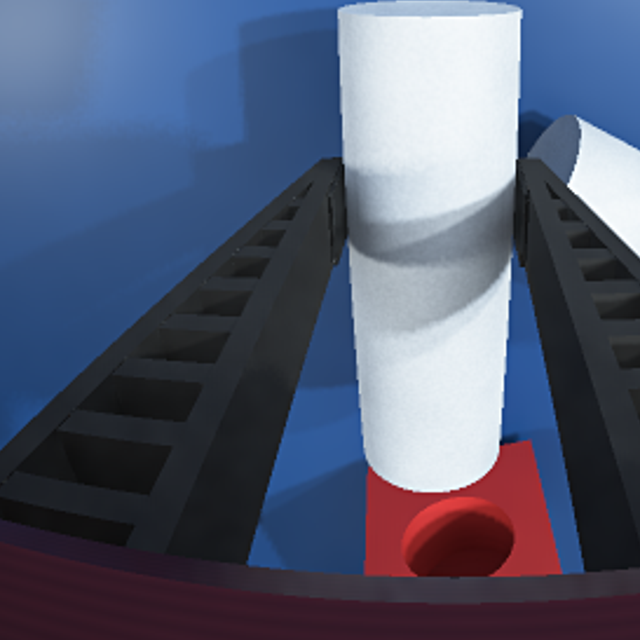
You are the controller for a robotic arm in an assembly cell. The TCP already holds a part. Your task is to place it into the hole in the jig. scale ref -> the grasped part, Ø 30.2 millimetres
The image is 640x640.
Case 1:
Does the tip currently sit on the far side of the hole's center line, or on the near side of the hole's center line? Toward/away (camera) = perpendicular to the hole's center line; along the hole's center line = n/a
Near side
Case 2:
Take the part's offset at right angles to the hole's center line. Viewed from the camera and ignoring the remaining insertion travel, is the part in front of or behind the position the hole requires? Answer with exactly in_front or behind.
in_front
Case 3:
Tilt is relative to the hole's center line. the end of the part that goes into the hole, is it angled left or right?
left
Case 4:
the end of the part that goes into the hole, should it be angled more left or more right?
right
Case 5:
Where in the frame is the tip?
x=431, y=443
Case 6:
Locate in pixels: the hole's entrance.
x=457, y=539
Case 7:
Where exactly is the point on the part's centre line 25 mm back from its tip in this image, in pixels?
x=431, y=354
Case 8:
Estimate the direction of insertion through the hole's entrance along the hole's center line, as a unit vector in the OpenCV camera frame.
[0.18, 0.89, 0.41]
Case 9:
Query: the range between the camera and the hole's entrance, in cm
18.4 cm
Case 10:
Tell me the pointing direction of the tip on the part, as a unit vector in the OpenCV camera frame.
[0.00, 0.93, 0.37]
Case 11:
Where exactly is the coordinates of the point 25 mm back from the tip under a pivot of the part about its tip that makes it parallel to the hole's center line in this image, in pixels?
x=408, y=359
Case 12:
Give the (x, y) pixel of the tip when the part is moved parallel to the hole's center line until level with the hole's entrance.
x=461, y=546
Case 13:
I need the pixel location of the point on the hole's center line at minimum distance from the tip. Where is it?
x=428, y=436
